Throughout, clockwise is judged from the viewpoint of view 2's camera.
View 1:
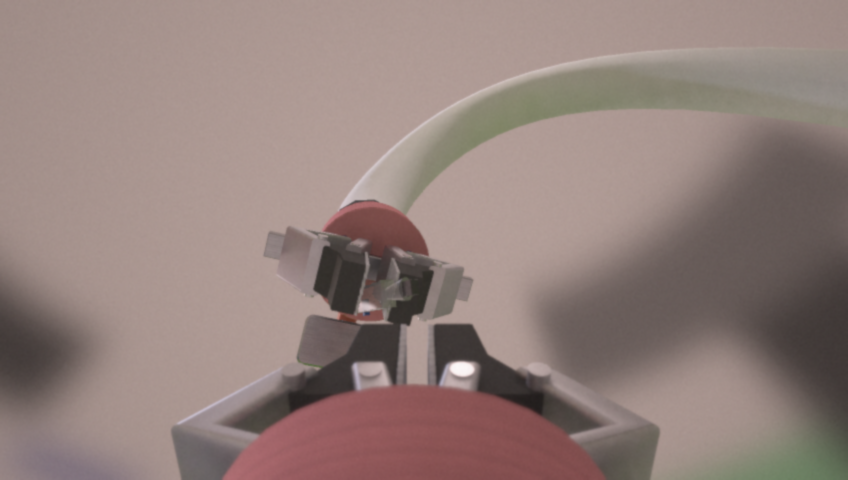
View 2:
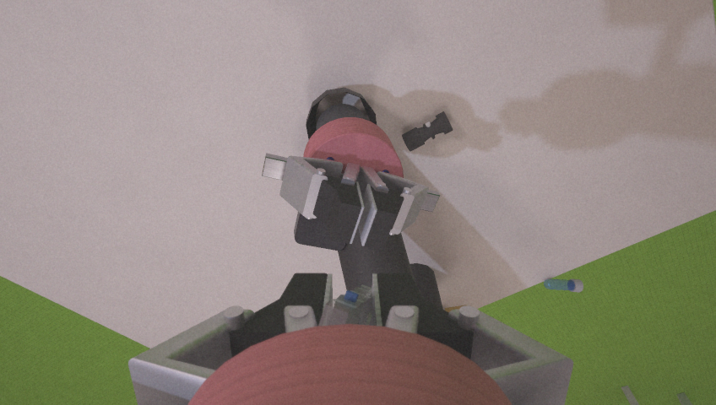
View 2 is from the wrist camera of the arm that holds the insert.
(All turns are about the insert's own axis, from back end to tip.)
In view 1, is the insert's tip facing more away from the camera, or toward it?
Toward
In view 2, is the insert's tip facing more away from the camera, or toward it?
Away
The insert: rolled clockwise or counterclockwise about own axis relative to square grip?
Clockwise
